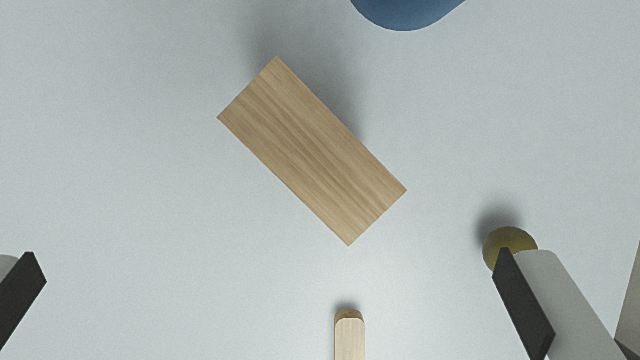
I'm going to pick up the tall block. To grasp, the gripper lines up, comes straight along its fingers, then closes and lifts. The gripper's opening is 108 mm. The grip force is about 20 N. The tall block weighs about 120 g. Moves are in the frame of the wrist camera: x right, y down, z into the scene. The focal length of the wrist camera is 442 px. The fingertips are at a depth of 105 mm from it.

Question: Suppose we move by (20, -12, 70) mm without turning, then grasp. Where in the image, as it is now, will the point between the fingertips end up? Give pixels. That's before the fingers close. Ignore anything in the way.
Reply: (339, 199)

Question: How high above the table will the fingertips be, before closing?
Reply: 87 mm

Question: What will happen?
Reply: It slips out as the fingers close.
